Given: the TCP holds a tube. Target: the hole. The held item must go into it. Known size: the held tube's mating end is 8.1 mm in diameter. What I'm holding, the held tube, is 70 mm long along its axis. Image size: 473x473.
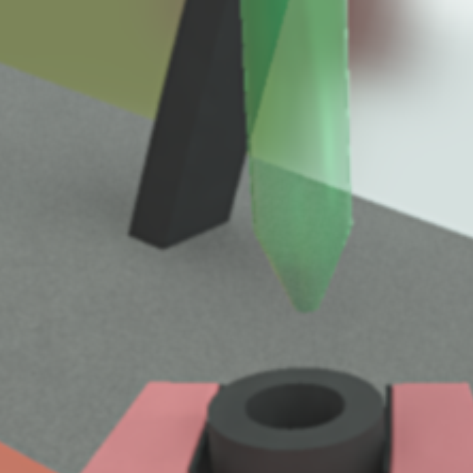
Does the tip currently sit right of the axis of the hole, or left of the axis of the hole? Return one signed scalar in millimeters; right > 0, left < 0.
+1
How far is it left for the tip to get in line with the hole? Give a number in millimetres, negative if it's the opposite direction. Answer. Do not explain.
+1
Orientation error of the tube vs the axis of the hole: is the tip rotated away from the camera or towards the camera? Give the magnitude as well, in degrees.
0°
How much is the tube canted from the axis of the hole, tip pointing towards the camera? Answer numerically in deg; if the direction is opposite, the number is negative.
0
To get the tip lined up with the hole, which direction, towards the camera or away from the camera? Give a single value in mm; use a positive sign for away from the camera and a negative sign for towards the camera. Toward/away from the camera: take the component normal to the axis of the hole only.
+1
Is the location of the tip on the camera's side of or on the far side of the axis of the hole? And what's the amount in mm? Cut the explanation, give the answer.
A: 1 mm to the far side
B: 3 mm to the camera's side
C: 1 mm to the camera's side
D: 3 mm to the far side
C
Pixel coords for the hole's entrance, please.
(295, 405)
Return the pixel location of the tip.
(306, 308)
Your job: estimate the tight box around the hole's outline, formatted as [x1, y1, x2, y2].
[244, 383, 345, 429]
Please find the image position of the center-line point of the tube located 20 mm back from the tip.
(296, 69)
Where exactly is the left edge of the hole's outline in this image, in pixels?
(244, 407)
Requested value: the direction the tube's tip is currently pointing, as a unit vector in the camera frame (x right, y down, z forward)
[0.02, 0.97, 0.24]
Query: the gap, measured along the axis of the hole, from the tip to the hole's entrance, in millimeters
10 mm
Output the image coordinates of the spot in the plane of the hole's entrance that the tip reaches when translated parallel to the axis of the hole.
(311, 410)
